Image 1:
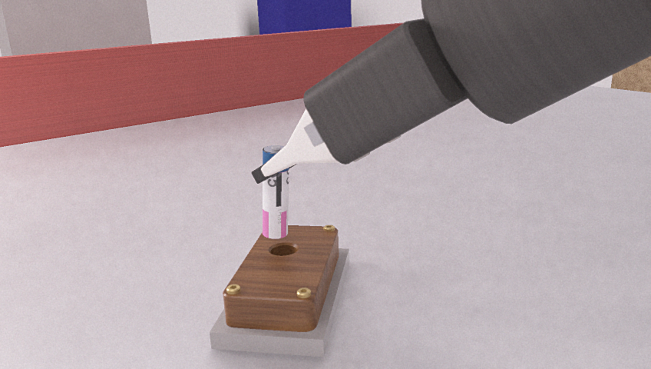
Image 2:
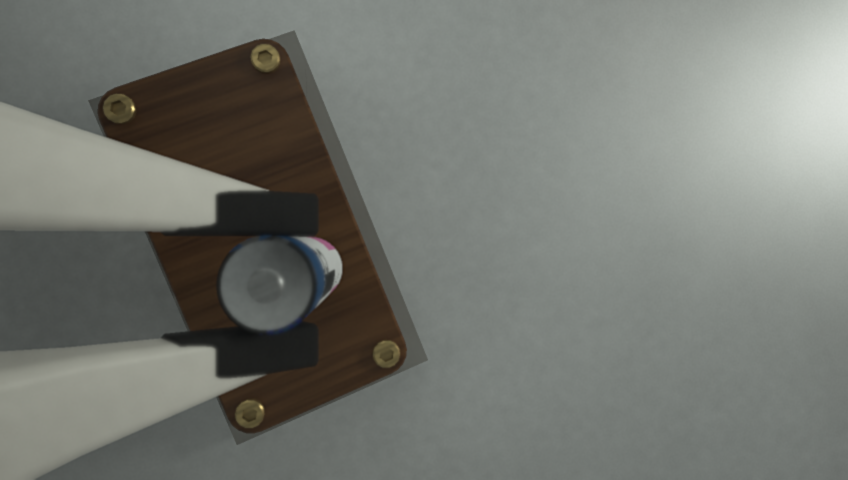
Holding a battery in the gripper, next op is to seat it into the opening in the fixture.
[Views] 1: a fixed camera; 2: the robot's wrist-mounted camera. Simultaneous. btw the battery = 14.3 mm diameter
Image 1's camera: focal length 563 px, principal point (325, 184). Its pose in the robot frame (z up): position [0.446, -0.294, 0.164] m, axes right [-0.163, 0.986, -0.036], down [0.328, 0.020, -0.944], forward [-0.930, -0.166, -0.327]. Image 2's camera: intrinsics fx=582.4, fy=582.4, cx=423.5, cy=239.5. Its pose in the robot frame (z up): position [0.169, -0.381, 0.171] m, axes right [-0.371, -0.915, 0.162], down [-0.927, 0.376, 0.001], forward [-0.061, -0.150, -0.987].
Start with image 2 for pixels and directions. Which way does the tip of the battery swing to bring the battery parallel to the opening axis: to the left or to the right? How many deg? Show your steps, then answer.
Tip at (310, 268)
50 mm back along its center line: (266, 285)
If it were straight, that would be at (300, 285)
The difference has a component of 33.9 px to the left
At about 7.14 px/mm, that's 33.9 / 7.14 = 4.7 mm
Its tail end leans asin(4.7 / 50) = 5° that way, so its tip points to the right
Answer: Left, 5°
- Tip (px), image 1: (275, 233)
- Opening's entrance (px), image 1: (283, 248)
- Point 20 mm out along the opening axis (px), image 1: (281, 216)
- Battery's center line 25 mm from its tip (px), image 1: (275, 192)
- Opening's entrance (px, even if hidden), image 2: (289, 266)
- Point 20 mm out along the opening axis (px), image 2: (283, 271)
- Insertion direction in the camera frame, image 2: [-0.16, 0.00, 0.99]
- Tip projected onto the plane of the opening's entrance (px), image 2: (311, 266)
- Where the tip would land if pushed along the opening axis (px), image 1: (276, 247)
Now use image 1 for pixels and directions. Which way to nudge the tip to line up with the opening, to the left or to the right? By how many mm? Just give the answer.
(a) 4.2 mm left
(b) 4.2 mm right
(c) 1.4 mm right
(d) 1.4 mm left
b
